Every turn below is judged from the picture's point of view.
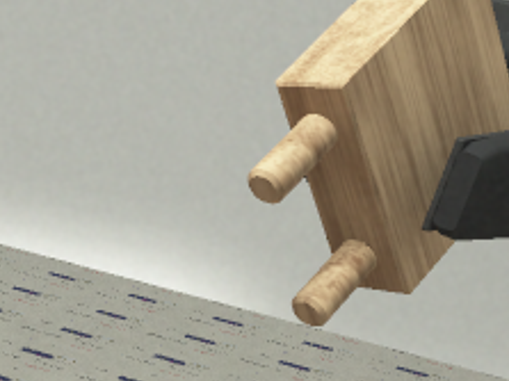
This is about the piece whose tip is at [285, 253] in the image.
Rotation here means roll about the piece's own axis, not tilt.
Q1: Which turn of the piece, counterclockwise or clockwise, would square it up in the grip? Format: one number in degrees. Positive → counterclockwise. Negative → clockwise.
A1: -20
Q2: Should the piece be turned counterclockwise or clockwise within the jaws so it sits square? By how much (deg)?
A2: 20° clockwise
